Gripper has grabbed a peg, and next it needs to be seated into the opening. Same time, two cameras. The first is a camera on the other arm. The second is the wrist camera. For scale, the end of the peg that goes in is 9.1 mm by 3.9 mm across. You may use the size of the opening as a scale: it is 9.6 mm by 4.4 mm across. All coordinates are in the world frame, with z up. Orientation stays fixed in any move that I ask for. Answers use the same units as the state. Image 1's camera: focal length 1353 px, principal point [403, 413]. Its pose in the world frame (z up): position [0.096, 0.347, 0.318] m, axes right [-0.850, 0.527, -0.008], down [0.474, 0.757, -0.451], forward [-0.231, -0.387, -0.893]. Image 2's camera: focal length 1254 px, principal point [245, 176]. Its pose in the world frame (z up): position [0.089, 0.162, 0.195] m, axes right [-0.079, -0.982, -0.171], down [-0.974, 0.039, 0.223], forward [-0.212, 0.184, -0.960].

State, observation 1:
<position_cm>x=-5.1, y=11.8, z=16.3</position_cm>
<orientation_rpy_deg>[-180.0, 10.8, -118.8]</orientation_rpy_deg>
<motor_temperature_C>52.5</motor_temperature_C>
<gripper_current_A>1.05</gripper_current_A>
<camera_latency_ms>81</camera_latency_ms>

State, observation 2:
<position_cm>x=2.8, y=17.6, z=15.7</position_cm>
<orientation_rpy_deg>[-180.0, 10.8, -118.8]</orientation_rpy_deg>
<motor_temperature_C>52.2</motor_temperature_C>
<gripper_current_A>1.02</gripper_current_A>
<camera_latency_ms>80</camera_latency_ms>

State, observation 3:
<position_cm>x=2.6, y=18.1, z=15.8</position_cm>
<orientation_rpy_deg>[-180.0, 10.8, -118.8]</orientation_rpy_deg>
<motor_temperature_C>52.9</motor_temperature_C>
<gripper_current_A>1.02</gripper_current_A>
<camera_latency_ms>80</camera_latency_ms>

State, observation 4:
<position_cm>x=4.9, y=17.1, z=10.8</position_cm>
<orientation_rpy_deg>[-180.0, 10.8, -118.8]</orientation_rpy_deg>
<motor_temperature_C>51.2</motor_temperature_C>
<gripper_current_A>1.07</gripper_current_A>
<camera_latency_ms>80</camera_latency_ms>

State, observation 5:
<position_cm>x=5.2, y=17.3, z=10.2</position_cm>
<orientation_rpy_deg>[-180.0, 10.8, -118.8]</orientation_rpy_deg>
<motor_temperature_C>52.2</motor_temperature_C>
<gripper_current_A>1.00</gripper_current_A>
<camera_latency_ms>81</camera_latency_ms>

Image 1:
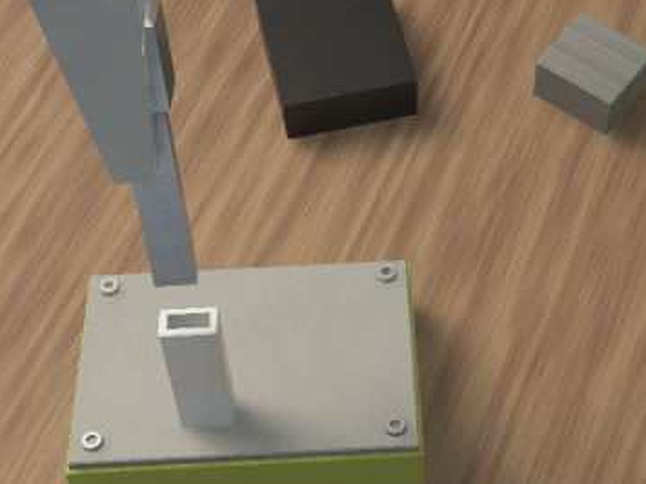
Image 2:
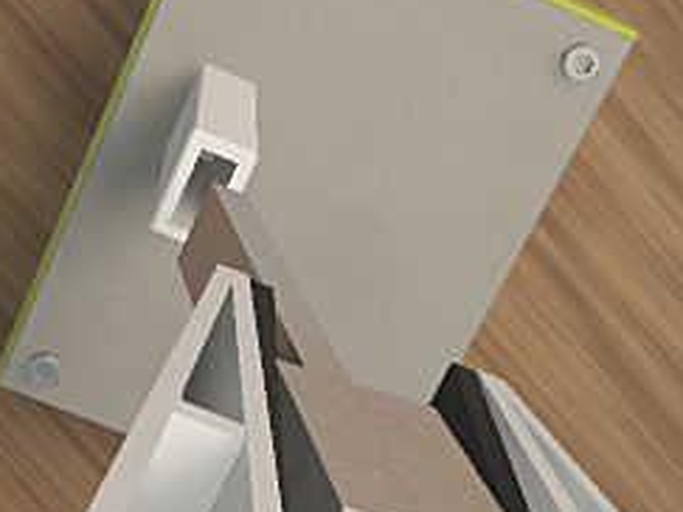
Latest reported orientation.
[-180.0, 10.8, -118.8]

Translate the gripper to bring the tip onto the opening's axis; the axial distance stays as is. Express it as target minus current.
x=0.0, y=0.1, z=0.0
